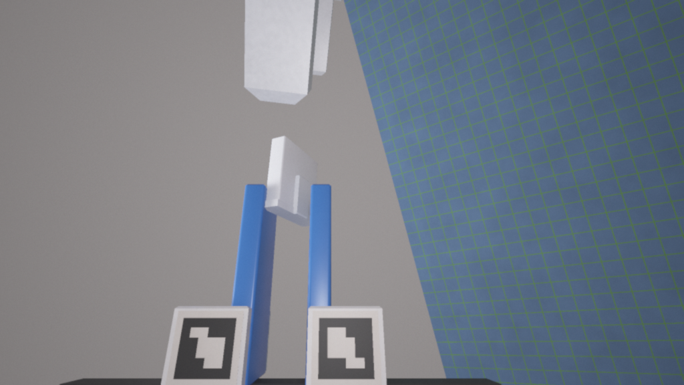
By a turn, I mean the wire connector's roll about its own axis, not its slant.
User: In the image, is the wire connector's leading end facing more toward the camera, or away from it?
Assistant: away
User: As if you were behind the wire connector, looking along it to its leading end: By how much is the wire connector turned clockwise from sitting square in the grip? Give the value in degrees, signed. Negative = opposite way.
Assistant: -26
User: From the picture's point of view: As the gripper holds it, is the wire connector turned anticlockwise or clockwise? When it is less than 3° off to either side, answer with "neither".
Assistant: anticlockwise
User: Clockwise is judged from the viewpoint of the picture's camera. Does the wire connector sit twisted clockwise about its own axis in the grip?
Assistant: no
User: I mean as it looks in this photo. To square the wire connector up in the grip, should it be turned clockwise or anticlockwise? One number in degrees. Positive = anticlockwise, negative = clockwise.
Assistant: -26
